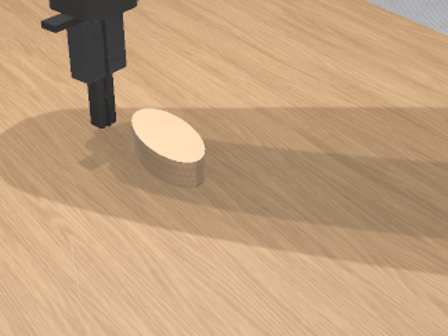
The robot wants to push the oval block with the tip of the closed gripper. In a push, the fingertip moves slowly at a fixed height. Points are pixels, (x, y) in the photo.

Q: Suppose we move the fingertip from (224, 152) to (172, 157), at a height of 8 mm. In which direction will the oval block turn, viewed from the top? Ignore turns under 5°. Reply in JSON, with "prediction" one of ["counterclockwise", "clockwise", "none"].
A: {"prediction": "clockwise"}
